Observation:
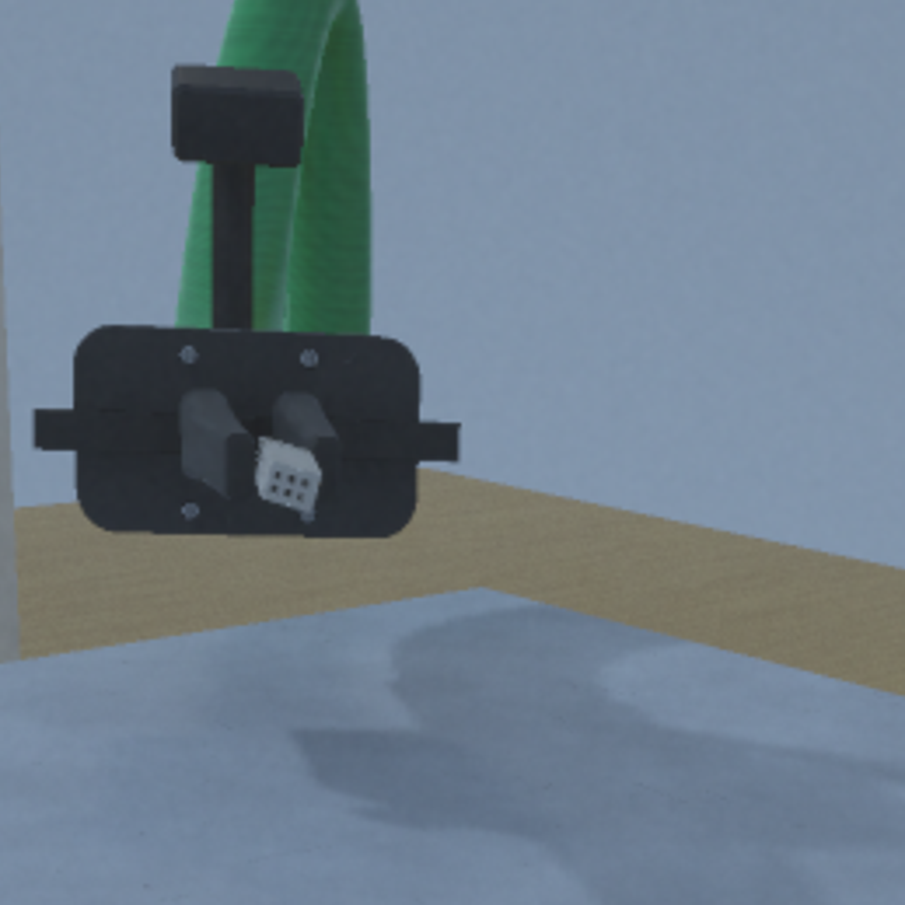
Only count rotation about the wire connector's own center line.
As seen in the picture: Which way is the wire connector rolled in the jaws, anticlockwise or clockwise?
Clockwise
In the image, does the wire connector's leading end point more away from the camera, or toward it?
Toward
